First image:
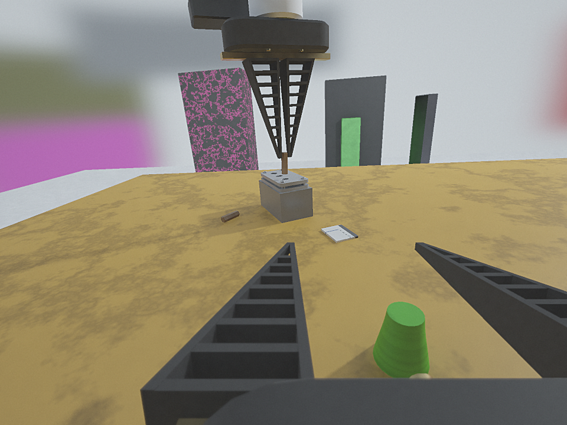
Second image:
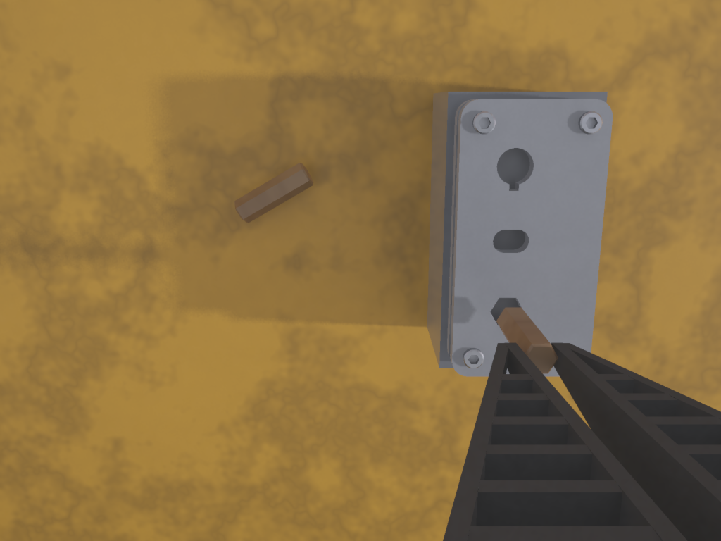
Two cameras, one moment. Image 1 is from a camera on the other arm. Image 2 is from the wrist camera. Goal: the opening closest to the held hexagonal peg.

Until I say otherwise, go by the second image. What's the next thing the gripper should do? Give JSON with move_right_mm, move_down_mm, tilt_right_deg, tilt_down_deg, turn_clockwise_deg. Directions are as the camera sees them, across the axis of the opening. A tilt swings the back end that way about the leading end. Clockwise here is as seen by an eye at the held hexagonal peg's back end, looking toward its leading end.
{"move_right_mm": 0.1, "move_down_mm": -0.1, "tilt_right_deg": -2, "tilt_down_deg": -1, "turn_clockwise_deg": 0}
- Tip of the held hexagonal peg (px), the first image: (284,173)
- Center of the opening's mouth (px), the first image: (285,179)
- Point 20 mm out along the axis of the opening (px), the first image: (284,161)
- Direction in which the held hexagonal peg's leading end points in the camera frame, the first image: [0.03, 0.93, 0.36]
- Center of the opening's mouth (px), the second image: (506,312)
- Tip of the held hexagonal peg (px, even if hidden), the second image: (511,320)
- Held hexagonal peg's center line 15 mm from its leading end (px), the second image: (528,342)
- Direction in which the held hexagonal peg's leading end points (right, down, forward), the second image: [-0.03, -0.27, 0.96]
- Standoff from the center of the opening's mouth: 6.2 mm
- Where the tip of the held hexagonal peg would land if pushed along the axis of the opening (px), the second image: (506,312)
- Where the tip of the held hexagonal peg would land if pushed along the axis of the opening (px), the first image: (285,179)
